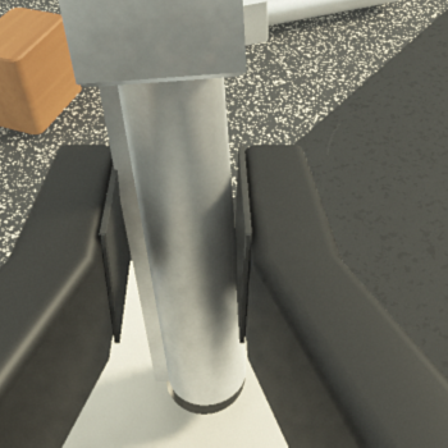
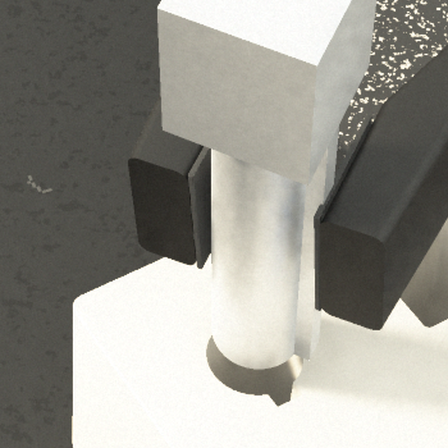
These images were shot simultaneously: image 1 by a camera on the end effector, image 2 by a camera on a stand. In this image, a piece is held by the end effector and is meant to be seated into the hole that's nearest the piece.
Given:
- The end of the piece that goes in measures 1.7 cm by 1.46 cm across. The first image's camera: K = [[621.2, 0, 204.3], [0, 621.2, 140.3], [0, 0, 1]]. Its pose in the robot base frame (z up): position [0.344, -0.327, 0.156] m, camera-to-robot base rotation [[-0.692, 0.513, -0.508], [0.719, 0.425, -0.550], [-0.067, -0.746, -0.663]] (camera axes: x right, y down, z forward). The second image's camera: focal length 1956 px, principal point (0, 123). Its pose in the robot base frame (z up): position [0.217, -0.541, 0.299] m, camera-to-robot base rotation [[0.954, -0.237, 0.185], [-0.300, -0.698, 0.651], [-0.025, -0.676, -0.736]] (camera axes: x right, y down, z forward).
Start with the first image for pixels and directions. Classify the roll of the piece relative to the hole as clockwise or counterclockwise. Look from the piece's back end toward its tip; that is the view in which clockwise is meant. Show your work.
Across its tip, its midline runs from (162, 372) to (251, 368)
Matched to the hole, that would run from (171, 352) to (245, 390)
So it's rolled about 33° counterclockwise
Final answer: counterclockwise
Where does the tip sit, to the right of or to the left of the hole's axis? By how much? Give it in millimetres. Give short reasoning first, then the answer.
Tip at (207, 370), hole at (205, 375)
Gap along the axis ≈ 4.9 mm
Pushed straight in, it lands at (208, 383)
Its miss has a component of 2.0 px right
Scale that way ≈ 5.14 px/mm
Offset = 2.0 / 5.14 = 0.4 mm
Final answer: 0.4 mm right
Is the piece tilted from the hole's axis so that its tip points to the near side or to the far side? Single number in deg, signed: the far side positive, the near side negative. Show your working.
Tip at (207, 370)
50 mm back along its center line: (179, 146)
If it were straight, that would be at (183, 185)
The difference has a component of 43.0 px to the far side
At about 4.89 px/mm, that's 43.0 / 4.89 = 8.8 mm
Its back end leans asin(8.8 / 50) = 10° that way, so its tip points to the near side
Final answer: -10
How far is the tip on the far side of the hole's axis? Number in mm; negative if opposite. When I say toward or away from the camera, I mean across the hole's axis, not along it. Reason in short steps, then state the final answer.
The first image: tip at (207, 370), hole at (205, 375)
The second image: tip at (257, 327), hole at (254, 355)
Let g be the gap along the axis, d the offset away from the first image's camera, and s the offset to the right in the first image
s ≈ 0.4 mm
In the first image it looks 0.7 mm out along the axis: 0.47 g + 0.88 d = 0.7
In the second image it looks 4.4 mm out along the axis: 0.59 g - 0.79 d + 0.16 s = 4.4
Solving: g = 4.9 mm, d = -1.8 mm
Final answer: -1.8
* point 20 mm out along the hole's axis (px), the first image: (198, 318)
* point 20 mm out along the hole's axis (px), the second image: (263, 278)
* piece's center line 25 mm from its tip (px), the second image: (260, 251)
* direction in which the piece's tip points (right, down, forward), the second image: [0.09, 0.54, 0.83]
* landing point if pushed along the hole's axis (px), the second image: (255, 346)
